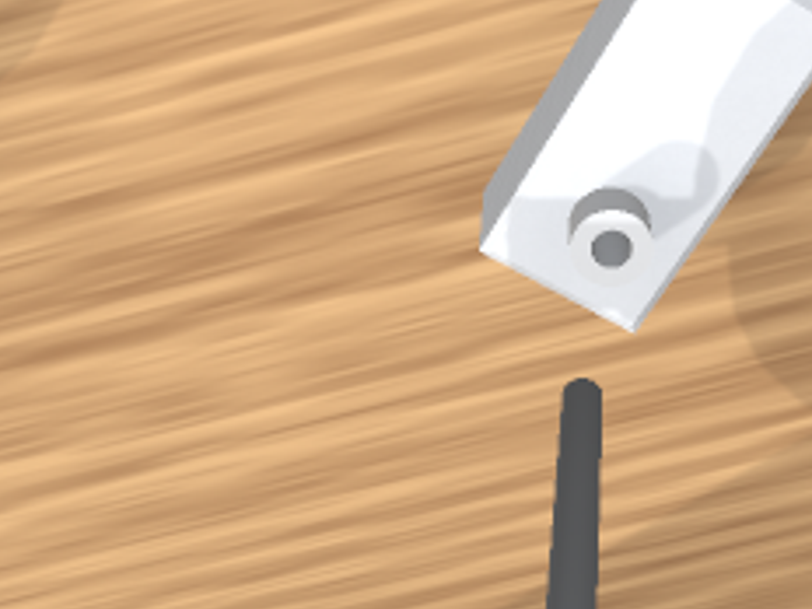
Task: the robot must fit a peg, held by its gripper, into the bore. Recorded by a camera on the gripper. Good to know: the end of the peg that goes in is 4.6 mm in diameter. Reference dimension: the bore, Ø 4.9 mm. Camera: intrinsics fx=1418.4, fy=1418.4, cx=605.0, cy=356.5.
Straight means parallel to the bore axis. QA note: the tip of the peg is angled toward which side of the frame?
Right

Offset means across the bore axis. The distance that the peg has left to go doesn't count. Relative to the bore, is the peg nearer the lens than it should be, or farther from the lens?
Farther

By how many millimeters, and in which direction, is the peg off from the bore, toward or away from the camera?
11.3 mm away from the camera

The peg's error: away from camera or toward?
Away from the camera.

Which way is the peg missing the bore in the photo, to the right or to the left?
It's missing it to the left.

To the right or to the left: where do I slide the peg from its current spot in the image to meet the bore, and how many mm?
To the right, 4.6 mm
